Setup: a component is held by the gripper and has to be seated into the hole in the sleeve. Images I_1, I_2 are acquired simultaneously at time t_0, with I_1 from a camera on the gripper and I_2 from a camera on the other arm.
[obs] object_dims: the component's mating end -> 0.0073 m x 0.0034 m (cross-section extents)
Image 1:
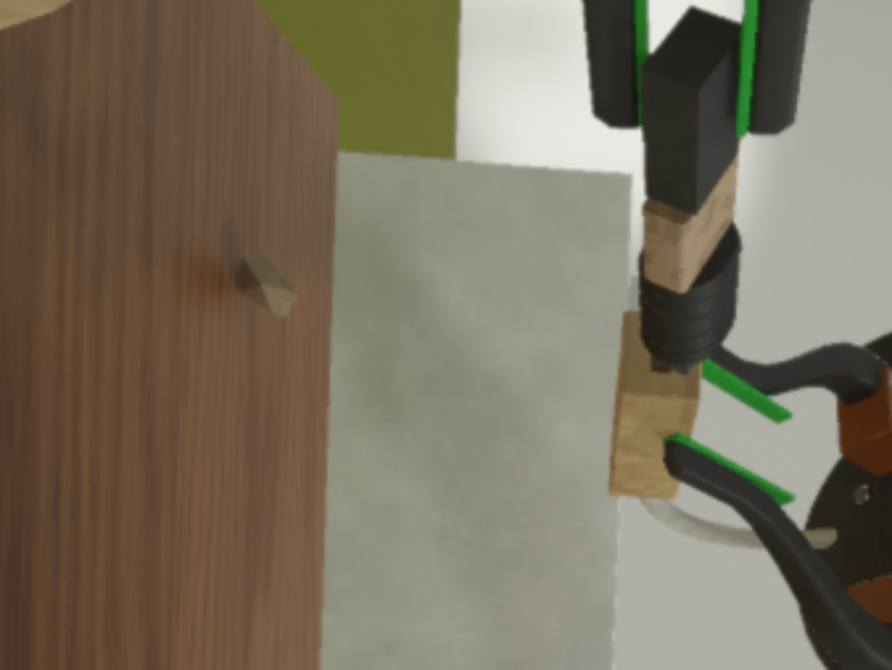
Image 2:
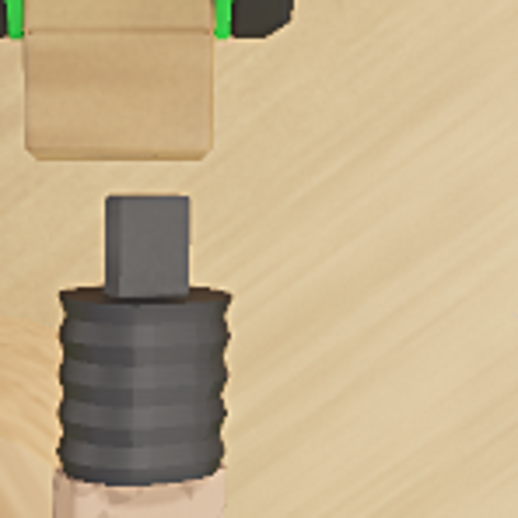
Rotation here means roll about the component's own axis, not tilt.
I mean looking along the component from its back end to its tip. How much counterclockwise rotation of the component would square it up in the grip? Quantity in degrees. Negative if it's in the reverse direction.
25.7

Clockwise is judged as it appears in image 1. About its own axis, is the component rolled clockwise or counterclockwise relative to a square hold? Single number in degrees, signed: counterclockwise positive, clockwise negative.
-25.7
